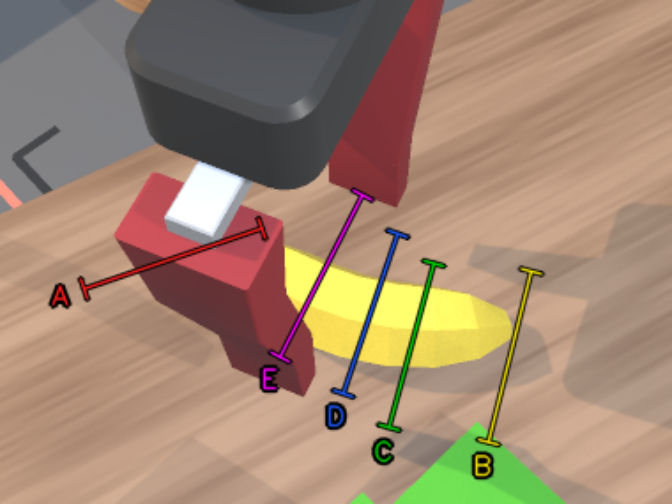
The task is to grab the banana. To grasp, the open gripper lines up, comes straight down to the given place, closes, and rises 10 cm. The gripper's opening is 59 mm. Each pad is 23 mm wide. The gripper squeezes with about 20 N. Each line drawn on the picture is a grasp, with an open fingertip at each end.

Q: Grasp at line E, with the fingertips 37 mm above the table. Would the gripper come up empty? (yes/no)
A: yes
